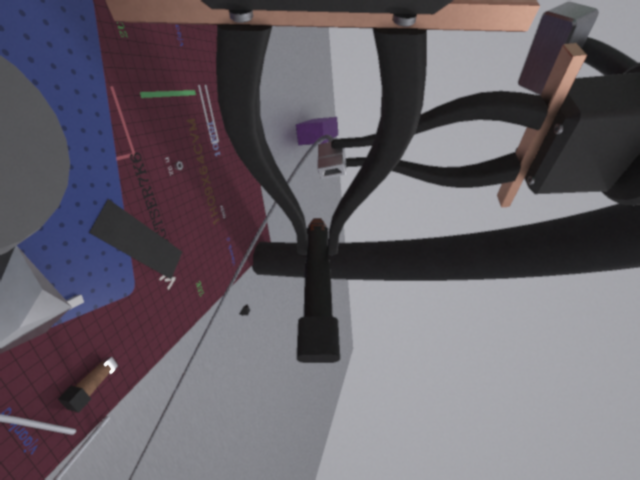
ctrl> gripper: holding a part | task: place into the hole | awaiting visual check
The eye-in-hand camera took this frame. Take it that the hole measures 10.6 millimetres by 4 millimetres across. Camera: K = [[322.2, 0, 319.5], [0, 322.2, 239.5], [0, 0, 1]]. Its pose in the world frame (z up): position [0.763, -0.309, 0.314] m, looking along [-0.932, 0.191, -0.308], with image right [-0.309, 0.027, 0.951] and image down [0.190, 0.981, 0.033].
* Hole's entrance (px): [331, 172]
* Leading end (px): [317, 219]
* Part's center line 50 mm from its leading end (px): [317, 294]
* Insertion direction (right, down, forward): [0.02, -0.80, 0.59]
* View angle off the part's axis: 42 degrees
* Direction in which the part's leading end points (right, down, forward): [-0.01, -0.71, 0.70]
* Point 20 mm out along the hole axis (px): [331, 197]
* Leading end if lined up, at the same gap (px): [332, 205]
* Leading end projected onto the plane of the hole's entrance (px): [318, 186]

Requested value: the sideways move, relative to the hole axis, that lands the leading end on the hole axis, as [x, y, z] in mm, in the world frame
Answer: [5.1, -8.3, 10.1]

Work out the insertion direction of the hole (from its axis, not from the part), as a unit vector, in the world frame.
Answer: [-0.71, -0.68, -0.19]

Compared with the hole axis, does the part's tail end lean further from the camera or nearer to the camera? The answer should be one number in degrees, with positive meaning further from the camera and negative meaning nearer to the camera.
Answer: -8

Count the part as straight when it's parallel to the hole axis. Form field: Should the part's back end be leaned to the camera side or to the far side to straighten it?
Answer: The back end should be leaned 8° to the far side.

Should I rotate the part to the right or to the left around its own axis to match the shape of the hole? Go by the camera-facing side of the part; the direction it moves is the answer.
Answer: Left

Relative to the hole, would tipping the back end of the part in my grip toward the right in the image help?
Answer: No

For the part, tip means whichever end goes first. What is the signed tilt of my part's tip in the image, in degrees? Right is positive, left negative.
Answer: -2°

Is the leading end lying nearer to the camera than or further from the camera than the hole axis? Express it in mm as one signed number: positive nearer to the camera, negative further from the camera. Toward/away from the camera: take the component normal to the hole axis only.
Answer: -12

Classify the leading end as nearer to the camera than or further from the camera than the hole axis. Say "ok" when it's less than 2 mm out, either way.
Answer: Further

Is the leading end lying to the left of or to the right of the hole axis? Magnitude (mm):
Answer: Left, 8 mm

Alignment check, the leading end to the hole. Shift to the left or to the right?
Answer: Right
